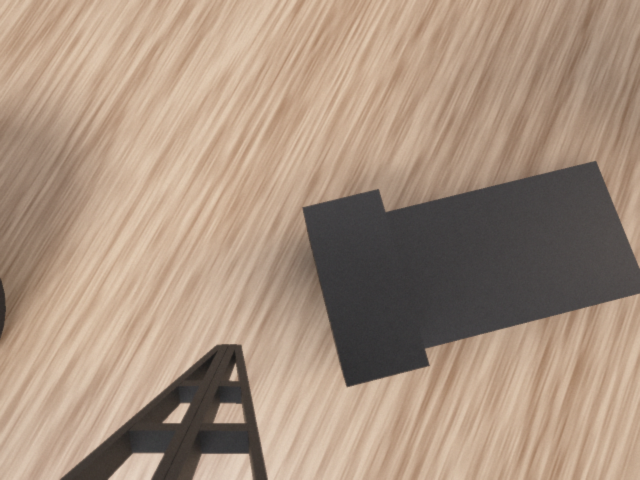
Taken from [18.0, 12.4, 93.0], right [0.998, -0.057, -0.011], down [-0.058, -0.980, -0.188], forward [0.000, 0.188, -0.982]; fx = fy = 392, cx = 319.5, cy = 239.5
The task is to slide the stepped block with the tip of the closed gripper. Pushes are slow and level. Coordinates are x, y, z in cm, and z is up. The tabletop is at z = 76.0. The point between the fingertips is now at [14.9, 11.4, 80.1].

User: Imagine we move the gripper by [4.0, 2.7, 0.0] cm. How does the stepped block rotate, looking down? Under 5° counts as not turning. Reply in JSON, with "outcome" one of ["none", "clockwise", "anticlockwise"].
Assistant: {"outcome": "clockwise"}

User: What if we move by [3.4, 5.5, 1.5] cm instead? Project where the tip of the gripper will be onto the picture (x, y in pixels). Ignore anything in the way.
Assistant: [326, 163]

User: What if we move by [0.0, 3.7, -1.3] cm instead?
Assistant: [236, 242]

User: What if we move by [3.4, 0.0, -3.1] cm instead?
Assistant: [333, 338]
